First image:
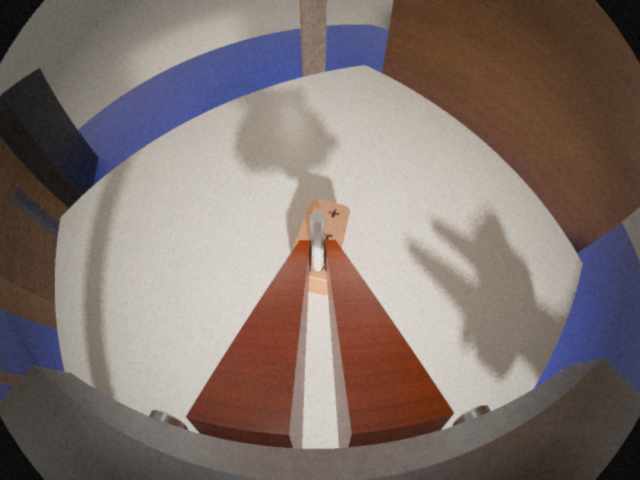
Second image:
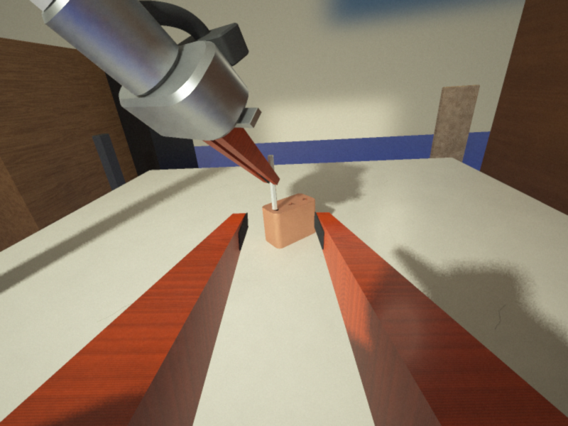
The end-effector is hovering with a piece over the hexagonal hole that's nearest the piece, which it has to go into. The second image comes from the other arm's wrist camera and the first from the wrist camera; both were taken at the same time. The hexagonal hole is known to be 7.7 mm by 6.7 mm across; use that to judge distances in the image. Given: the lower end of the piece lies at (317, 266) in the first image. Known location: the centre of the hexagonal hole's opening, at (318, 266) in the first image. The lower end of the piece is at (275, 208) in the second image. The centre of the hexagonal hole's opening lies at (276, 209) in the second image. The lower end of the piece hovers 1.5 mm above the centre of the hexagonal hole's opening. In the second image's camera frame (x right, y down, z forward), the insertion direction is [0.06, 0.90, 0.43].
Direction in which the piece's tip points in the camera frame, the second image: [0.06, 0.90, 0.43]
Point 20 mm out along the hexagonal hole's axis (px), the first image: (318, 256)
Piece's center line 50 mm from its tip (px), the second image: (271, 172)
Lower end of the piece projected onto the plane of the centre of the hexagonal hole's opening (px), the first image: (317, 267)
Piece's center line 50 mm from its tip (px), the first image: (317, 236)

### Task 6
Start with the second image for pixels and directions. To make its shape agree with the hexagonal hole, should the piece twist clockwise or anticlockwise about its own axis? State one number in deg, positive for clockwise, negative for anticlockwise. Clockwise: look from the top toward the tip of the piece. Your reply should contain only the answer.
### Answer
16
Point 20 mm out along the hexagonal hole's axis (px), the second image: (274, 195)
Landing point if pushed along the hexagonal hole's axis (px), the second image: (275, 209)

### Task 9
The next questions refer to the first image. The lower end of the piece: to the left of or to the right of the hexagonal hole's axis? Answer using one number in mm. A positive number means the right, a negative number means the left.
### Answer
-1
